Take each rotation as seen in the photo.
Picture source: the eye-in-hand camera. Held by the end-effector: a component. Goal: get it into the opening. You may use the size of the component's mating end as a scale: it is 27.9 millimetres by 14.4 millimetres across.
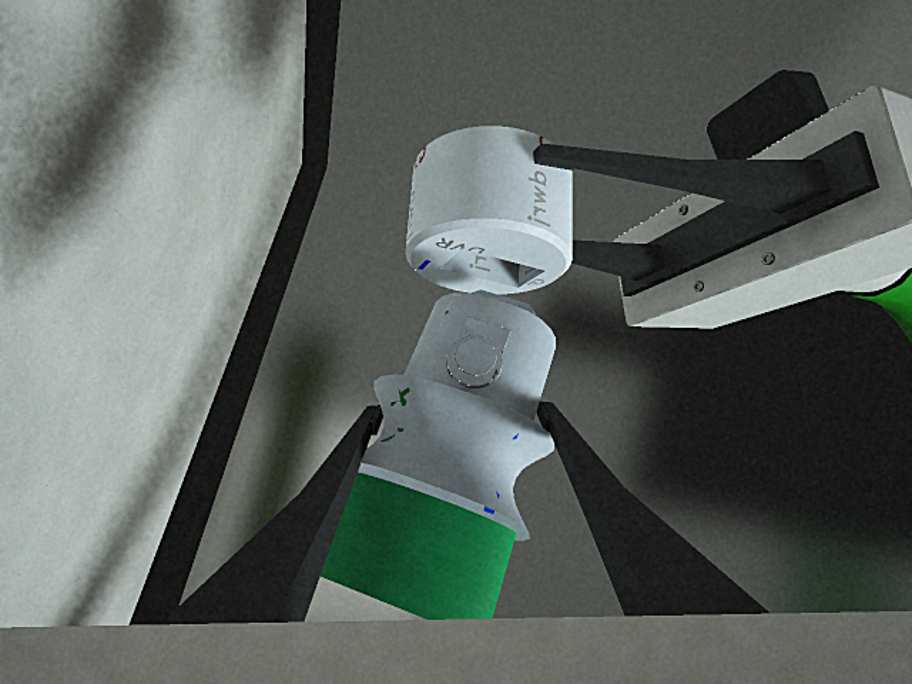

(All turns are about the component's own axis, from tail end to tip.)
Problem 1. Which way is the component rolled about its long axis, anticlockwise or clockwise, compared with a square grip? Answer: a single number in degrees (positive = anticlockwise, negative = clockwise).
-1
